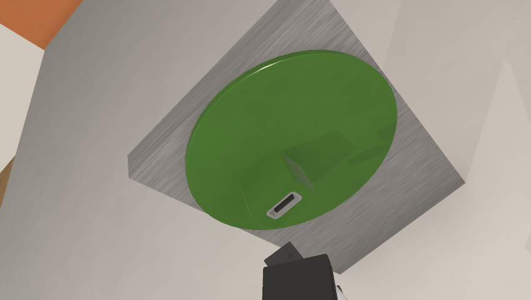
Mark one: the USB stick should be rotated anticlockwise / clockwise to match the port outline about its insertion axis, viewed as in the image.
anticlockwise

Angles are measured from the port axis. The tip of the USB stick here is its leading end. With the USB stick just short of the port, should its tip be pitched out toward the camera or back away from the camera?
Out toward the camera

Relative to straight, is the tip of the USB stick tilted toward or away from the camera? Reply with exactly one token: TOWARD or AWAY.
AWAY

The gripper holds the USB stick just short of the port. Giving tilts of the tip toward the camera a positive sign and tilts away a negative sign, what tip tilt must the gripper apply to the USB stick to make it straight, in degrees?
+5°

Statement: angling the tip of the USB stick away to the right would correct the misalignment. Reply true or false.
true

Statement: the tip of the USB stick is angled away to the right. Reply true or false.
false

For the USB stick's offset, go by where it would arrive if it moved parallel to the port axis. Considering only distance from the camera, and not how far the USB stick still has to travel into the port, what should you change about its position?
Move it closer to the camera

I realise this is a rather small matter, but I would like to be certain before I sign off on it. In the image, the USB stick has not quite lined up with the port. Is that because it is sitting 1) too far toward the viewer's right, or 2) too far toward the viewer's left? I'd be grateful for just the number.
2

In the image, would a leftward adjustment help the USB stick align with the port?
No

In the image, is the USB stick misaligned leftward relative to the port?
Yes
